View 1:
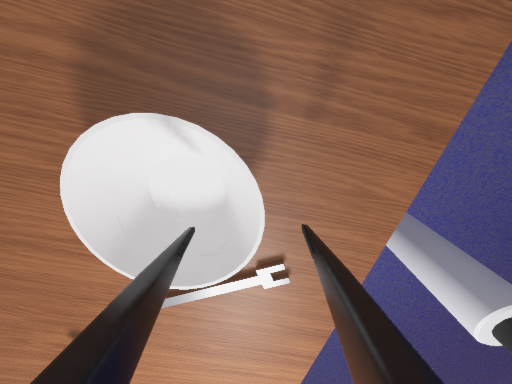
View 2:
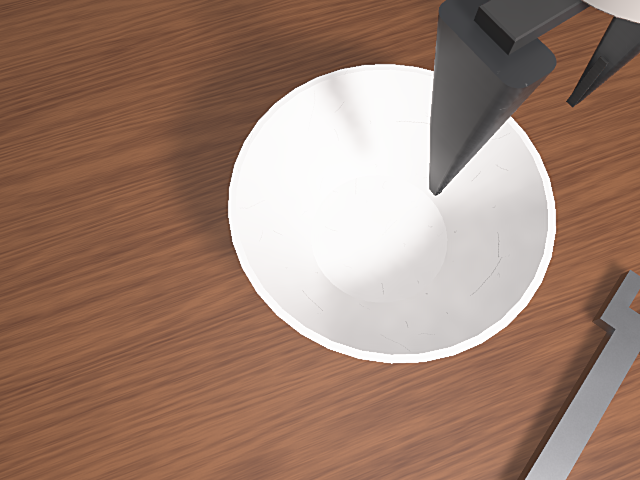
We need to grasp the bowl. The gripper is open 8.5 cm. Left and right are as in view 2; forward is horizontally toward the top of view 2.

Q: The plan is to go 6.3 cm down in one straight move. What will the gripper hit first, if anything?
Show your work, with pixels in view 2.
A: Path of the gripper's tip: (505, 145) to (469, 199)
Height above the table: 5.6 cm to -0.7 cm
After 5.2 cm, a finger hits the bowl at (418, 233).
Answer: The bowl
